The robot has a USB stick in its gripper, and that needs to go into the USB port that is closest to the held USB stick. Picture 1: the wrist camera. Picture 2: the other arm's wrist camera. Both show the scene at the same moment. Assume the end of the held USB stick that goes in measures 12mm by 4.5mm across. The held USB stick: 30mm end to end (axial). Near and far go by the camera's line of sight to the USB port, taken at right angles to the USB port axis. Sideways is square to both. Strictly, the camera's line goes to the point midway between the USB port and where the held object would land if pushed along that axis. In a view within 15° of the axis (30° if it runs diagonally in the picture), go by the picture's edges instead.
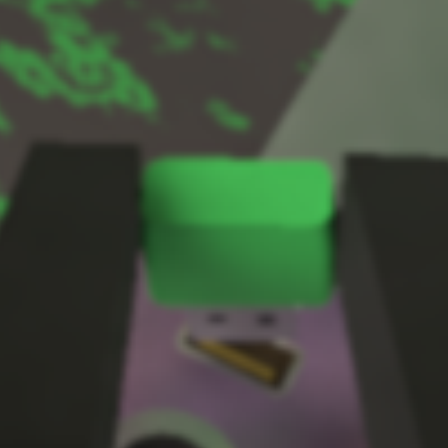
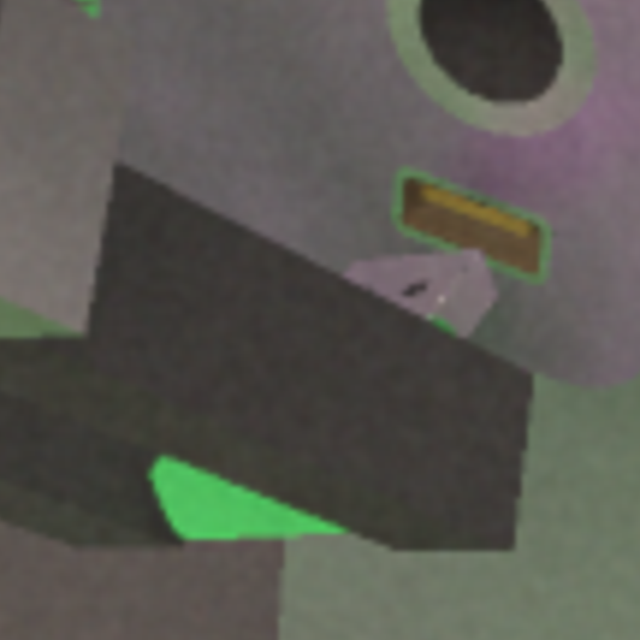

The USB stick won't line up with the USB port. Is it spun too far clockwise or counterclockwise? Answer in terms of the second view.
It's spun 26° too far counterclockwise.
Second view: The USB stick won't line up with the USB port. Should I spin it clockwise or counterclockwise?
Spin it 26° clockwise.
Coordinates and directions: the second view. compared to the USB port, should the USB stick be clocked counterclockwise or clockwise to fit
clockwise
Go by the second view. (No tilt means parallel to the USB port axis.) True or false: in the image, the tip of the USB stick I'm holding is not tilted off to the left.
False
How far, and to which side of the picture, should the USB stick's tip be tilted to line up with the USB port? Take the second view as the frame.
2° to the right
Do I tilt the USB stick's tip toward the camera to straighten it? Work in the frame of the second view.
Yes.
